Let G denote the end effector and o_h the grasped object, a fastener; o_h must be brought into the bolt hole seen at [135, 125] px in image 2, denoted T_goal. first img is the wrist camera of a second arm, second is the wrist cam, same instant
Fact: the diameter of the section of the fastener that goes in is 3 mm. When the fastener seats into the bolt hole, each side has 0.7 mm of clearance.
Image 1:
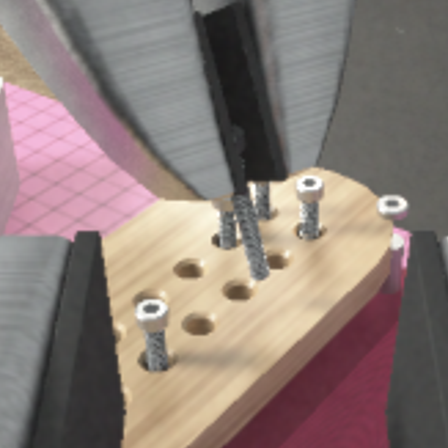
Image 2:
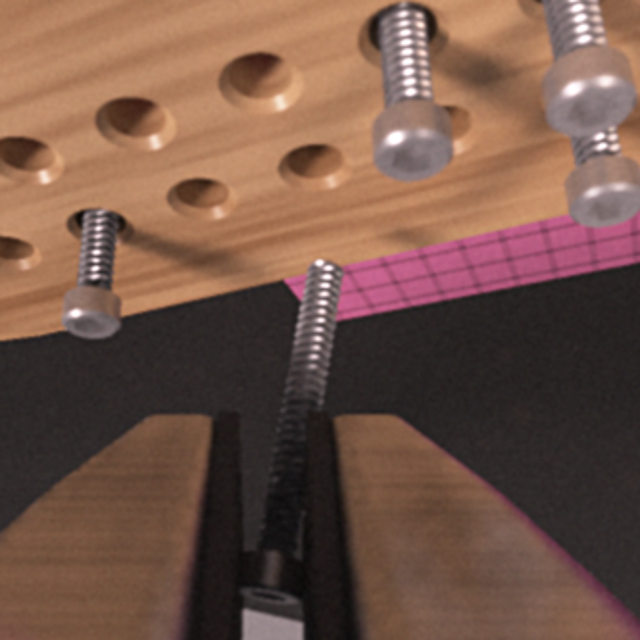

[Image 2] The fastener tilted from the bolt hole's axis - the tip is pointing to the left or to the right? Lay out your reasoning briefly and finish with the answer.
Tip at [326, 268]
20 mm back along its center line: [283, 512]
If it were straight, that would be at [333, 517]
The difference has a component of 50.6 px to the left
At about 14.41 px/mm, that's 50.6 / 14.41 = 3.5 mm
Its rear end leans asin(3.5 / 20) = 10° that way, so its tip points to the right
So: right

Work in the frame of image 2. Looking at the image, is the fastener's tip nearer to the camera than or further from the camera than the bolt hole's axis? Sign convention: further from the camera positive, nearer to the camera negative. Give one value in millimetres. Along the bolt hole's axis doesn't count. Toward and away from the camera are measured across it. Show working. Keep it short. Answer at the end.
Image 2: tip at [326, 268], bolt hole at [135, 125]
Image 1: tip at [260, 275], bolt hole at [150, 300]
Let g be the gap along the axis, d the offset away from image 2's camera, and s the offset to the right in image 2
s ≈ 14.5 mm
In image 2 it looks 9.0 mm out along the axis: 0.77 g + 0.63 d - 0.09 s = 9.0
In image 1 it looks 1.8 mm out along the axis: 0.79 g - 0.59 d + 0.19 s = 1.8
Solving: g = 5.8 mm, d = 9.3 mm
So: +9.3
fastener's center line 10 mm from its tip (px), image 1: [247, 223]
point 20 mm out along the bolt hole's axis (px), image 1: [138, 190]
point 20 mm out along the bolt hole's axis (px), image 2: [113, 382]
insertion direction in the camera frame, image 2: [0.00, -0.91, 0.42]
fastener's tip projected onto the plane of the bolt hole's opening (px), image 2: [324, 207]
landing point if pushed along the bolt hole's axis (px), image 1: [261, 305]

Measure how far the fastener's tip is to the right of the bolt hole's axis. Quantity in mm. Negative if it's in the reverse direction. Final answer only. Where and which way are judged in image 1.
+16.9

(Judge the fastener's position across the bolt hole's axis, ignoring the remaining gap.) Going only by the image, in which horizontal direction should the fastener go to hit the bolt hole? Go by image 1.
Leftward
